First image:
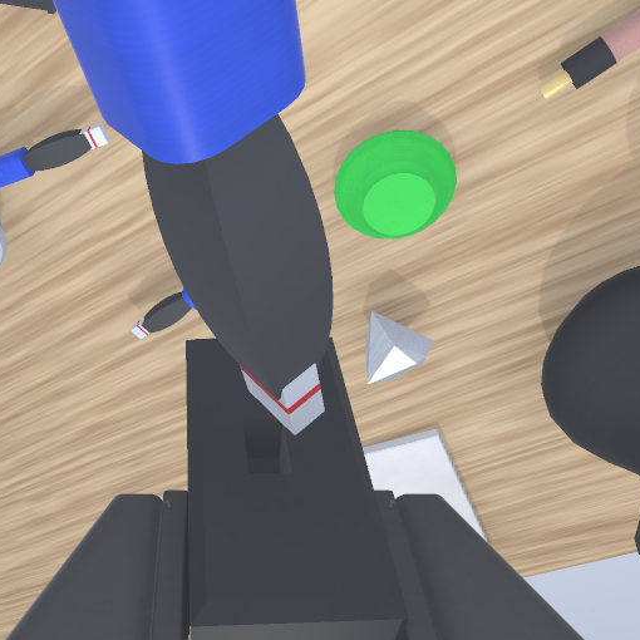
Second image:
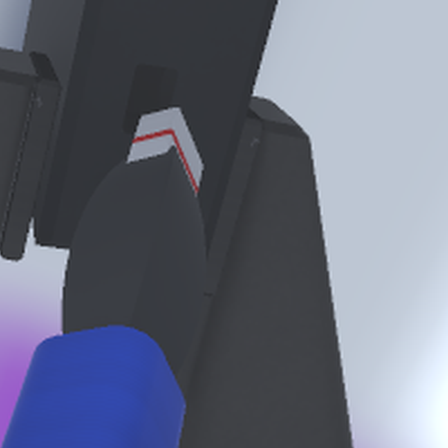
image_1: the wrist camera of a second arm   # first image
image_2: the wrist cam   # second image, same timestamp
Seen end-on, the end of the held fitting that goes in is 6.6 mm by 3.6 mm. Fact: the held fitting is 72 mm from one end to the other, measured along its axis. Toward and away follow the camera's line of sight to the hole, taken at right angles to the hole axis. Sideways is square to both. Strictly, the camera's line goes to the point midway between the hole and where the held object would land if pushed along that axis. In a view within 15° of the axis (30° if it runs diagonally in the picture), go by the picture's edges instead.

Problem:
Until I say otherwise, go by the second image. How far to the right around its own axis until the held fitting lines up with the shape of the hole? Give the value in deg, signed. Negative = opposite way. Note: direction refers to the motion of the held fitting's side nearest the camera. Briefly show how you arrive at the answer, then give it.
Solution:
Across its tip, its midline runs from (153, 144) to (191, 135)
Matched to the hole, that would run from (152, 135) to (192, 145)
So it's rolled about 33° to the left
=> 33

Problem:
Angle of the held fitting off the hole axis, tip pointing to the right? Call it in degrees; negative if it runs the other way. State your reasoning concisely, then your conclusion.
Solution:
Tip at (172, 140)
30 mm back along its center line: (113, 362)
If it were straight, that would be at (242, 307)
The difference has a component of 141.7 px to the left
At about 14.69 px/mm, that's 141.7 / 14.69 = 9.6 mm
Its rear end leans asin(9.6 / 30) = 19° that way, so its tip points to the right
=> 19

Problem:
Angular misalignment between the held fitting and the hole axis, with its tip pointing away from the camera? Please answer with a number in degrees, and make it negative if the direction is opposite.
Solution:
-3

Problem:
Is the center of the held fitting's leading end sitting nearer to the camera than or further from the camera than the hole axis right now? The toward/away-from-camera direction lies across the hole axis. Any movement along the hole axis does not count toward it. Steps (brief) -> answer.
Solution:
The second image: tip at (172, 140), hole at (149, 101)
The first image: tip at (286, 401), hole at (266, 444)
Let g be the gap along the axis, d the offset away from the second image's camera, and s the offset to the right in the second image
s ≈ 0.6 mm
In the second image it looks 4.0 mm out along the axis: 0.37 g + 0.93 d - 0.01 s = 4.0
In the first image it looks 4.0 mm out along the axis: 0.66 g - 0.55 d + 0.51 s = 4.0
Solving: g = 6.9 mm, d = 1.6 mm
=> further

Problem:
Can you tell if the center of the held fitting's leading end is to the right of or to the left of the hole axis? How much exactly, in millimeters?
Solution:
right, 0.6 mm

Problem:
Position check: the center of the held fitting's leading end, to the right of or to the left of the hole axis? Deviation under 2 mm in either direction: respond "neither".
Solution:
neither

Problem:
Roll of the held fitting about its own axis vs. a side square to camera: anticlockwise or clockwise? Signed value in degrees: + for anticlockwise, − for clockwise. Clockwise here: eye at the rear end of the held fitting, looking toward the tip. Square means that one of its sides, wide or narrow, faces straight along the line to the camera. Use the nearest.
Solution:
32

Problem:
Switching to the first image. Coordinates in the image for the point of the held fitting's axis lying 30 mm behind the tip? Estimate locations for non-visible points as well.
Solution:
(209, 127)

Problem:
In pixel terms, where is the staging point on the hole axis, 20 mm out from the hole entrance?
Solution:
(280, 275)

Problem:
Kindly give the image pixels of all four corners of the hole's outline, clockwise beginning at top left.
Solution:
(242, 418), (282, 417), (291, 472), (248, 474)

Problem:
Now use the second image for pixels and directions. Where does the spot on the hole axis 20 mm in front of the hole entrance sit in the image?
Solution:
(184, 188)

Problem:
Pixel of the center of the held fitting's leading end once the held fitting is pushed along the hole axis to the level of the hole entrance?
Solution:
(161, 112)

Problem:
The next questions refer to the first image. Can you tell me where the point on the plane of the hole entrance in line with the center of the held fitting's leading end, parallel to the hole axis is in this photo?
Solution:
(280, 452)

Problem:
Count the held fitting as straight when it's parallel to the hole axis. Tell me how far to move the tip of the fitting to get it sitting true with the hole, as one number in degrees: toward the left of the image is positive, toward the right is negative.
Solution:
11°

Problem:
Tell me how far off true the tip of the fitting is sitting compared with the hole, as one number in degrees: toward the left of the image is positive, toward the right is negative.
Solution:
-11°
